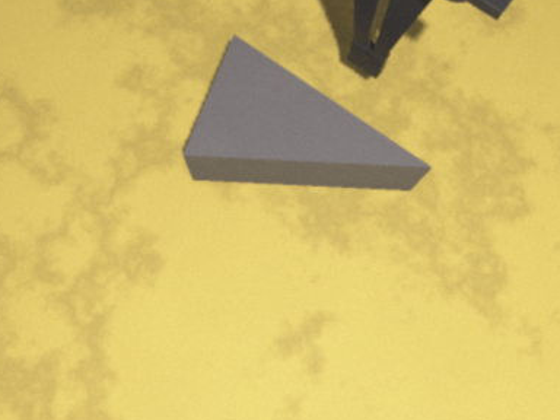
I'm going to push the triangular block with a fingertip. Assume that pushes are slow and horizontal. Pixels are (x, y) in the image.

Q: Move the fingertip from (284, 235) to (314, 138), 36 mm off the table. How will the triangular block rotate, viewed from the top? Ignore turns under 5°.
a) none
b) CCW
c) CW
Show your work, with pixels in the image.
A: In the image, it goes mostly up.
The center of mass is at (280, 132). Projected to the push's height, it's at (281, 122).
The push's line passes right of the center of mass.
Pushing up, right of the center of mass, turns it counterclockwise.
Answer: b
